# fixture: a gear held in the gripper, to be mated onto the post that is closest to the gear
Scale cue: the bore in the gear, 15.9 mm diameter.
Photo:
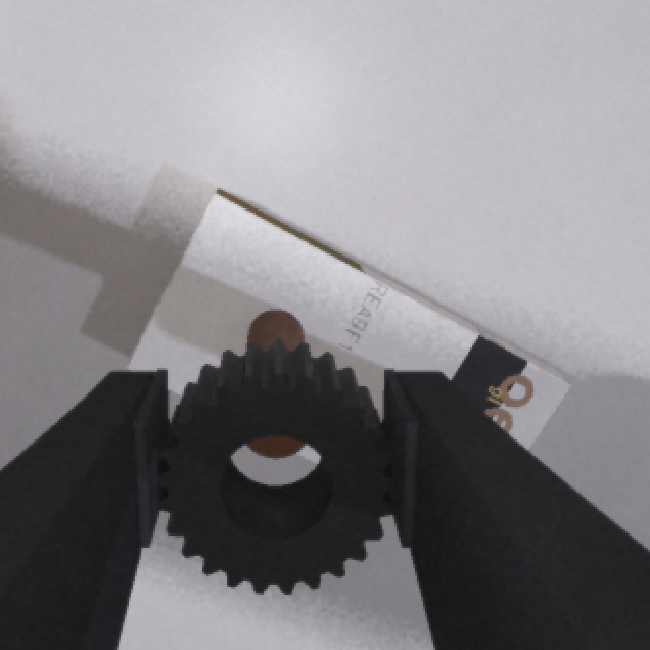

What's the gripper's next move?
It's lined up and straight, so guide it straight on.

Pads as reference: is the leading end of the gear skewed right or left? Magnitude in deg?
0°
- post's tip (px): [275, 425]
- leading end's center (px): [275, 440]
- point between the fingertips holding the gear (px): [275, 421]
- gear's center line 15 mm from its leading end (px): [275, 481]
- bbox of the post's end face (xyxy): [243, 395, 308, 455]
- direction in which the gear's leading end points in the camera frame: [0.00, -0.26, 0.97]
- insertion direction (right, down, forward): [0.00, -0.26, 0.97]
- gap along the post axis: 6.3 mm
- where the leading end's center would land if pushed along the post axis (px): [275, 425]
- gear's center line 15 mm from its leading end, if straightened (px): [275, 481]
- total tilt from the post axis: 0°
